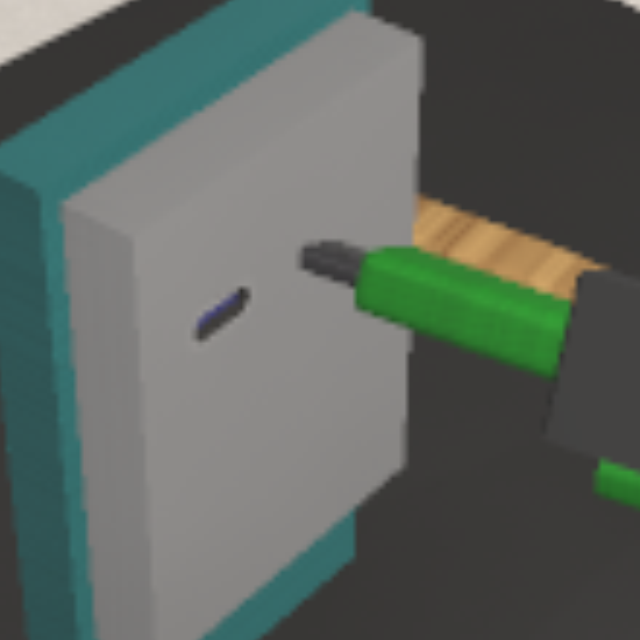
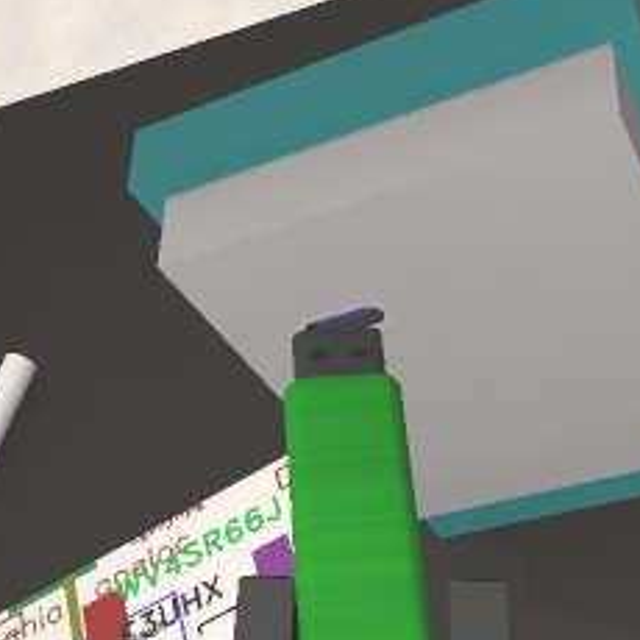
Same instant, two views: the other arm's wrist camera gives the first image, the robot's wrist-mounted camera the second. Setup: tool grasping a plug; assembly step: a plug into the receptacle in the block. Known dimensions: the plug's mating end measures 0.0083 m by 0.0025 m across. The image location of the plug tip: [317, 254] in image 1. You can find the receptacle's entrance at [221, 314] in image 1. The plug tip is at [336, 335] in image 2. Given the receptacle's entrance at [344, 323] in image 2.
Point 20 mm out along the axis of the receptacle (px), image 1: [381, 392]
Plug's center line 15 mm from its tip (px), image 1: [453, 302]
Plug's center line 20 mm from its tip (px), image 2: [353, 517]
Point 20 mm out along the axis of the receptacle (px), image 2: [338, 492]
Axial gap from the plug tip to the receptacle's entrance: 9.0 mm
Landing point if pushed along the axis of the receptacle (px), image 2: [339, 260]
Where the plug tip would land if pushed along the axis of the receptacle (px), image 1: [244, 220]

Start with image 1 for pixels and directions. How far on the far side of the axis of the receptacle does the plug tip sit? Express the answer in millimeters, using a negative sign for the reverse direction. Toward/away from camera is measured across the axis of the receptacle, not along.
-2.9

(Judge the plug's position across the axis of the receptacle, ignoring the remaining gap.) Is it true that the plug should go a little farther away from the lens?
Yes

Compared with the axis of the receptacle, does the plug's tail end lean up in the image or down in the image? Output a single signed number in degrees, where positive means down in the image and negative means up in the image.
-5

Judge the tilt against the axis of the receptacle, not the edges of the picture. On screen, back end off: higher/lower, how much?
Higher, 5°

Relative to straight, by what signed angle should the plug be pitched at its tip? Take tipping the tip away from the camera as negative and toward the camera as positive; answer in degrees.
-5°

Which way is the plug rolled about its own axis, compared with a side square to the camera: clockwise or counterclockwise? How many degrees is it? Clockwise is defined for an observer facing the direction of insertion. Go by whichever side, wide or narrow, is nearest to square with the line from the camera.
Can't tell exactly from this view: somewhere between 4° counterclockwise and 35° counterclockwise. I'd look again from closer, or from another side.

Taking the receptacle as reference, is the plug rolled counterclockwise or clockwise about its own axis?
Clockwise

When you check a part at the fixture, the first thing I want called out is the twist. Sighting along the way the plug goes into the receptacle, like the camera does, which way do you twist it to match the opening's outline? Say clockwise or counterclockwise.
counterclockwise
